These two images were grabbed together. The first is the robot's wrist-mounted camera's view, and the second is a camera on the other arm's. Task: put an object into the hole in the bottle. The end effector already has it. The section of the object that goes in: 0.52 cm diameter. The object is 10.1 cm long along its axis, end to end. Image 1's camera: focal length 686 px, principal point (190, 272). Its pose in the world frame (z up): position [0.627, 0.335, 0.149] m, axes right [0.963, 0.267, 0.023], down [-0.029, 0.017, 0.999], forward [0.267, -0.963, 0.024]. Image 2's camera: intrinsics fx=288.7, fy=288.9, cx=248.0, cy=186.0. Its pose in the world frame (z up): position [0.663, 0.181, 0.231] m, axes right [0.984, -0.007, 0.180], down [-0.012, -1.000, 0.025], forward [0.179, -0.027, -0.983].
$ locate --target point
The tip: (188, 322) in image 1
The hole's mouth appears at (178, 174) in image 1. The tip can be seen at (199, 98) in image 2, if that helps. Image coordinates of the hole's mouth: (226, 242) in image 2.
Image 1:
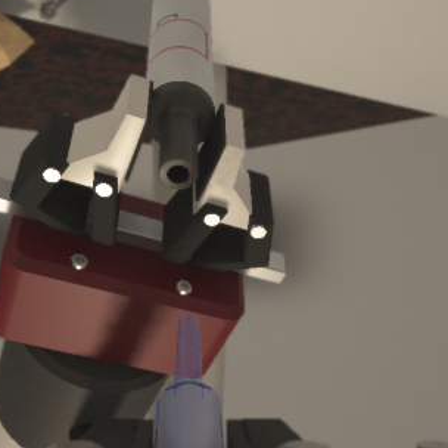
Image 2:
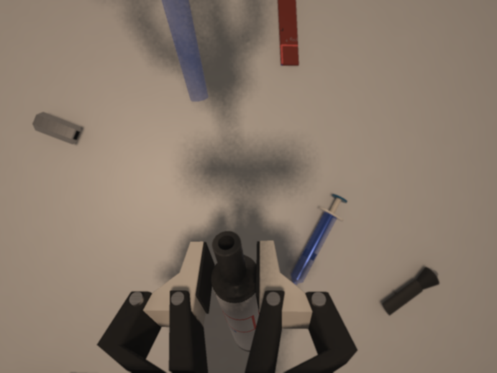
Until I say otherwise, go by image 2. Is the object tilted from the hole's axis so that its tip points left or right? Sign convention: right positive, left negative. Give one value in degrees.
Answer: 0
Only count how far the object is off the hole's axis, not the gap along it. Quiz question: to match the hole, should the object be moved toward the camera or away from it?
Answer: Toward it
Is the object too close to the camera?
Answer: No.
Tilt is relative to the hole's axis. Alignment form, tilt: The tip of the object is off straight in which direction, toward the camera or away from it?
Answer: The tip is off straight by 13° toward the camera.
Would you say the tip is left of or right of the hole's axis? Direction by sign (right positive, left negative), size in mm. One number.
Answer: 3
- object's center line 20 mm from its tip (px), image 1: (188, 388)
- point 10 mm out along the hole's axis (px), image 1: (177, 198)
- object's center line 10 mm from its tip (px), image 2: (188, 52)
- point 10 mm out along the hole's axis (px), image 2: (221, 226)
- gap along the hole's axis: 55 mm
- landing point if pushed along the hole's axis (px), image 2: (230, 231)
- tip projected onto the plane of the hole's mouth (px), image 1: (188, 161)
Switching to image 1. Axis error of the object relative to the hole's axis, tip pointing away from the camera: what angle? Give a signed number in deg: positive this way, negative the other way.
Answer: 13
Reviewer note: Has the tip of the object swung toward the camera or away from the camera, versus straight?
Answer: The tip has swung 13° away from the camera.
